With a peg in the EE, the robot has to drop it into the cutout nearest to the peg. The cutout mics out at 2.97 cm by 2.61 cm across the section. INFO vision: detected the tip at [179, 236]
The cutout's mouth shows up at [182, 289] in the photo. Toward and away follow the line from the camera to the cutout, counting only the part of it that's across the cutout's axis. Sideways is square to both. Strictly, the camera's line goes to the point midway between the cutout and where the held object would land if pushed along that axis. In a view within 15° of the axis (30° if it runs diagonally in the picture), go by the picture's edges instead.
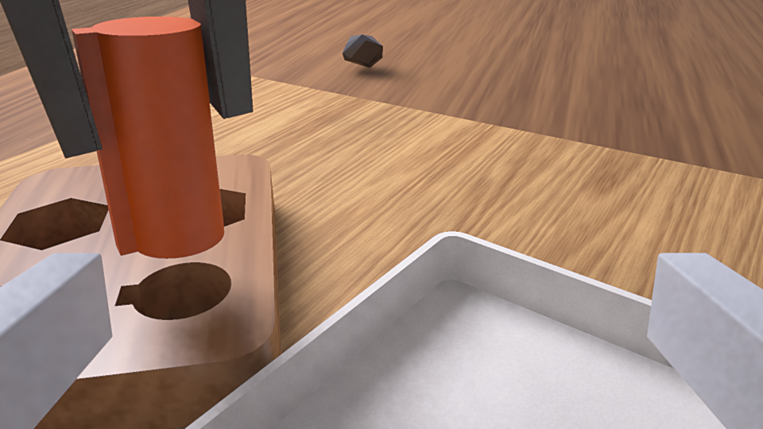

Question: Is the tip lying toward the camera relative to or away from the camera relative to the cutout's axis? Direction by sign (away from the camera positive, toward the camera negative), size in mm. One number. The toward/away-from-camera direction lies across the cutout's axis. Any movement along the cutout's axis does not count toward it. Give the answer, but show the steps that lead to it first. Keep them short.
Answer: Tip at [179, 236], cutout at [182, 289]
Gap along the axis ≈ 15.9 mm
Pushed straight in, it lands at [189, 286]
Its miss has a component of 1.7 px away from the camera
Scale that way ≈ 2.08 px/mm
Offset = 1.7 / 2.08 = 0.8 mm
=> +0.8
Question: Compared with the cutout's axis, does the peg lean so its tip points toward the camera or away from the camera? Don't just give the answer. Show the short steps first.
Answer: If it were straight, the peg would be seen about 60° from end-on
It's seen about 62° from end-on
Its tail end leans 62 - 60 = 2° away from the camera, so its tip points toward the camera
=> Toward
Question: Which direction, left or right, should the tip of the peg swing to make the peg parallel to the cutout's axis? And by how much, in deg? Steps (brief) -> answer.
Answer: Tip at [179, 236]
50 mm back along its center line: [149, 39]
If it were straight, that would be at [140, 42]
The difference has a component of 9.5 px right
At about 4.75 px/mm, that's 9.5 / 4.75 = 2.0 mm
Its tail end leans asin(2.0 / 50) = 2° that way, so its tip points left
=> 2° right
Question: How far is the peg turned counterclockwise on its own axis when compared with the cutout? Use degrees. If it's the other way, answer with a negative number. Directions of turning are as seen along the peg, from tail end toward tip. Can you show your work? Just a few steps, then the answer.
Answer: Across its tip, its midline runs from [125, 248] to [228, 224]
Matched to the cutout, that would run from [125, 239] to [231, 232]
So it's rolled about 22° counterclockwise
=> +22
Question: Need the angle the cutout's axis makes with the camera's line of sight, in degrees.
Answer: 56
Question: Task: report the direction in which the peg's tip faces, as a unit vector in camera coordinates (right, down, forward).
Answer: [-0.01, 0.89, 0.45]
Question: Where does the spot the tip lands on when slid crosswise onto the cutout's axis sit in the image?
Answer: [171, 239]
